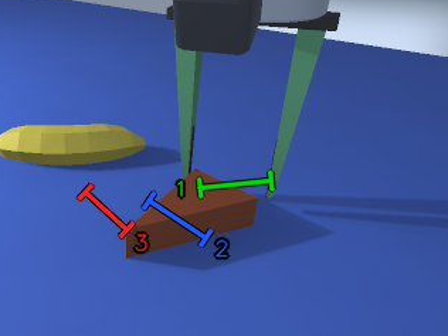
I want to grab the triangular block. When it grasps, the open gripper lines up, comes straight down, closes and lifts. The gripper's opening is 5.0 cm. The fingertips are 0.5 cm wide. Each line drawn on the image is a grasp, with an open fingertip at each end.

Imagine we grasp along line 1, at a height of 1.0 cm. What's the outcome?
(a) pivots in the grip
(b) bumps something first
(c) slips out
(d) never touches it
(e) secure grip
b
